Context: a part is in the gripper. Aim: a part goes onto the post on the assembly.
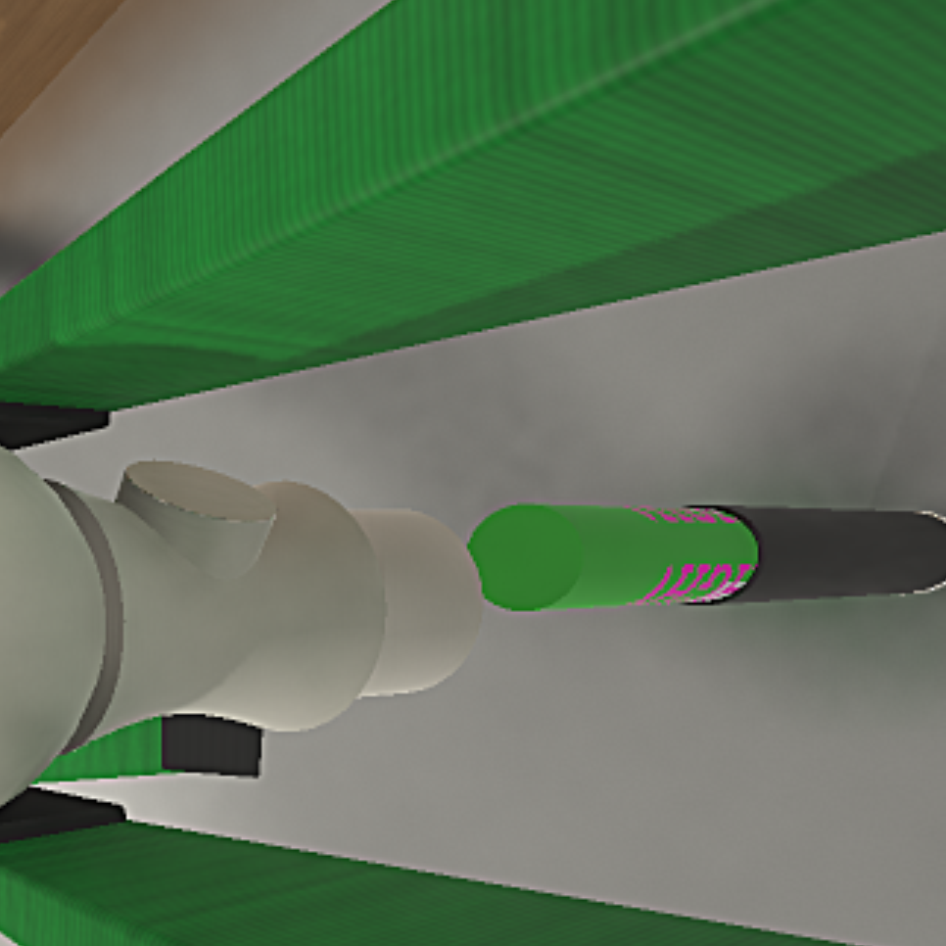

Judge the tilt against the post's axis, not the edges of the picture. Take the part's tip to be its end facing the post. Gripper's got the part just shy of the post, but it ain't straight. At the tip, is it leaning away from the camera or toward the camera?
Toward

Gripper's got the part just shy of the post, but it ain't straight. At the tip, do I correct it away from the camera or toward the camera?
Away

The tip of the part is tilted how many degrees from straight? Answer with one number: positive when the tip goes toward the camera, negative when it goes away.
+6°

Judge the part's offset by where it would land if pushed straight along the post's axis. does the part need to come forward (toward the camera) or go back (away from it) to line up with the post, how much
back, 14.5 mm

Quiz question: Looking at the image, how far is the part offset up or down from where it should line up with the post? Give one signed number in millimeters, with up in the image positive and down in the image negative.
-5.6 mm
